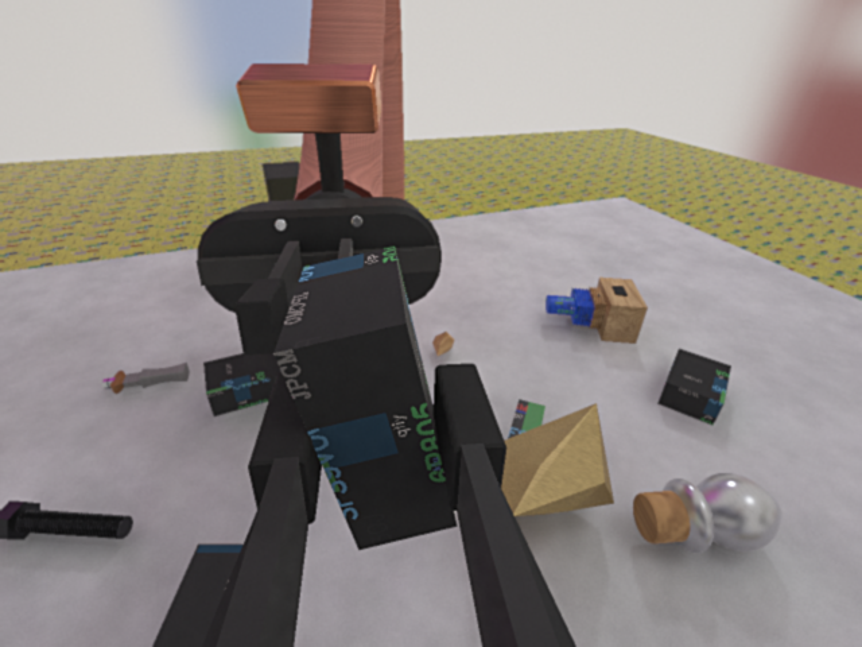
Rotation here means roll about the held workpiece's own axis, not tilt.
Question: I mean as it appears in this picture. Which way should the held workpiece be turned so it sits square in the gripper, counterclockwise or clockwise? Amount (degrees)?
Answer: Clockwise, 12.3°
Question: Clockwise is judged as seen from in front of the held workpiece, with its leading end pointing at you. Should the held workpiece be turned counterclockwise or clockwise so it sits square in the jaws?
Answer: Counterclockwise
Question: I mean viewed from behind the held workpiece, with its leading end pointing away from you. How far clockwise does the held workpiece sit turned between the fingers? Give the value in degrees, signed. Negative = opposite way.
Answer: -12.3
